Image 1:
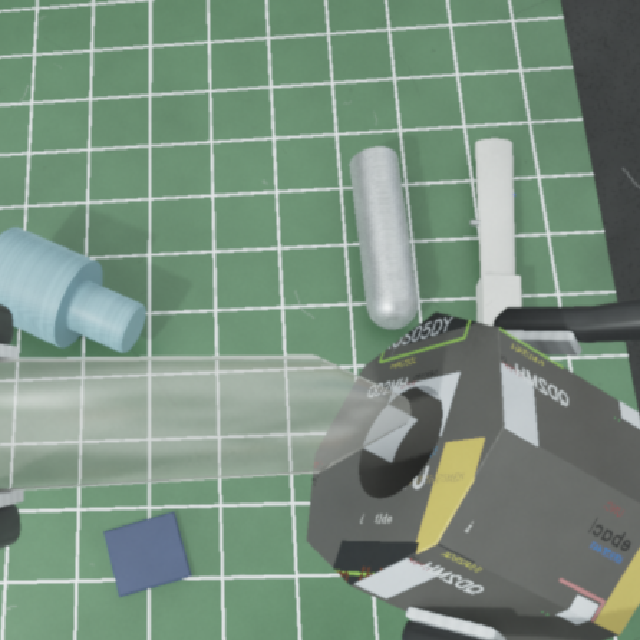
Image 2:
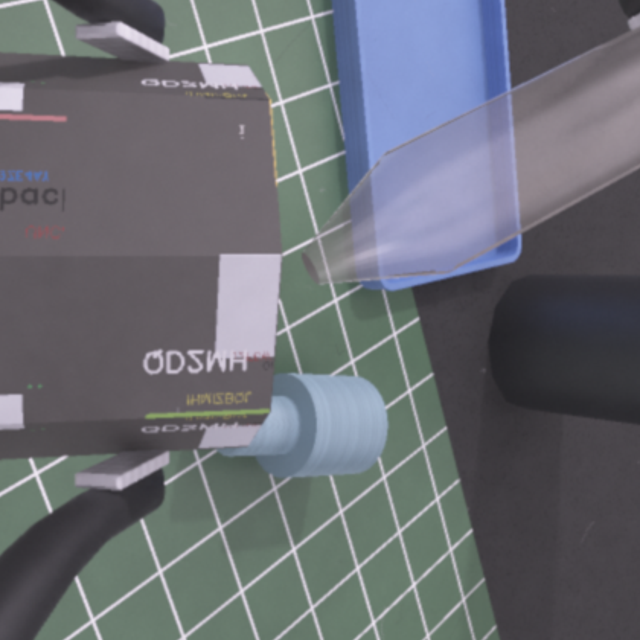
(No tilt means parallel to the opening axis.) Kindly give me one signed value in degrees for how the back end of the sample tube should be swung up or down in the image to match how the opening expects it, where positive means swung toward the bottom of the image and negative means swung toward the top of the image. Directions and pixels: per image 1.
-26°
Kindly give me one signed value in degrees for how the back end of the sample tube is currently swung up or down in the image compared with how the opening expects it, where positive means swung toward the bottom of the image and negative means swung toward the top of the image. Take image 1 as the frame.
+26°
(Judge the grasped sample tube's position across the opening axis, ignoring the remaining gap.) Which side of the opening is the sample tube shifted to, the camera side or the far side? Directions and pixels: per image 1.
The camera side, 7.9 mm.
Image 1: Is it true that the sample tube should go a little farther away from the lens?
Yes
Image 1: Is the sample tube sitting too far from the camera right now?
No
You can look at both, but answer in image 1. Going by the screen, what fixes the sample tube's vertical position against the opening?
Bring it lower
